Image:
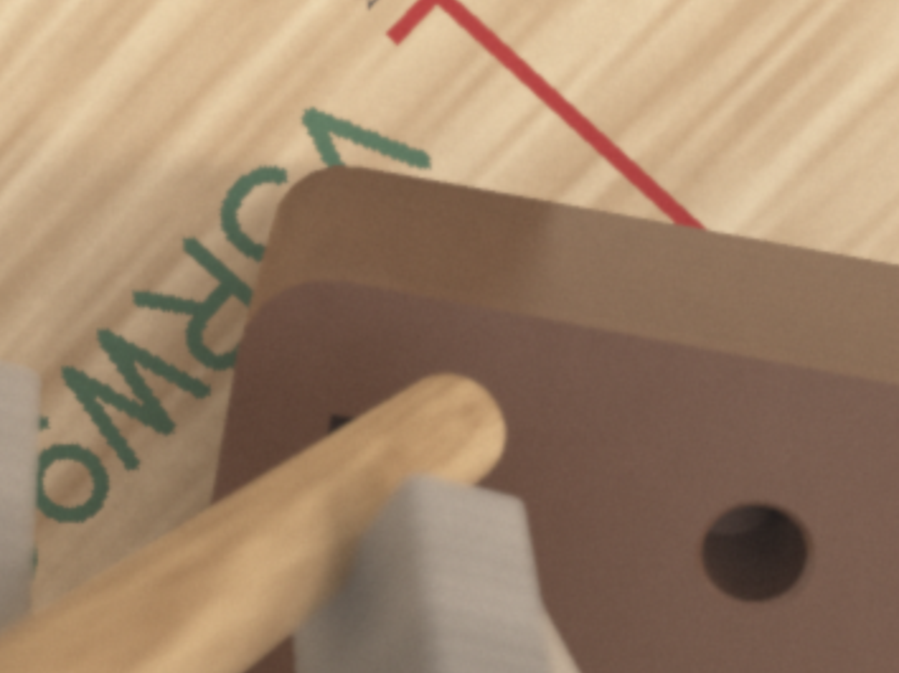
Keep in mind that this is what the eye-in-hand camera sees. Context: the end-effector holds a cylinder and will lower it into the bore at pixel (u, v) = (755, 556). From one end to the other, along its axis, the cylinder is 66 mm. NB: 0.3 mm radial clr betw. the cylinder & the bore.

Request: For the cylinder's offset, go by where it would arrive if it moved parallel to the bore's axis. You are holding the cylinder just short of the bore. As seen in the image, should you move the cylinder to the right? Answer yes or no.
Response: Yes

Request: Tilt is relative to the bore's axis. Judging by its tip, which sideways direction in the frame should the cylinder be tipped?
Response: Left

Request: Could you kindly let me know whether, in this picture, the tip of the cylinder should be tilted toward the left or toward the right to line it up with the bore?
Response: The tip should be tilted toward the left.

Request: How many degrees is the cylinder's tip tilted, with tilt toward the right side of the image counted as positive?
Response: 15°

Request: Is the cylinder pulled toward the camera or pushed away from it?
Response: pulled

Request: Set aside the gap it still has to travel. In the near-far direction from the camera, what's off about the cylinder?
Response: It's too near the camera.

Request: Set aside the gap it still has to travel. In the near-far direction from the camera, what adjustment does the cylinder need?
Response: Move it farther from the camera.

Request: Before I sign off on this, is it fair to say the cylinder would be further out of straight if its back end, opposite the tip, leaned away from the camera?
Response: No

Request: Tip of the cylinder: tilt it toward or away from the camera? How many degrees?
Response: Toward, 11°
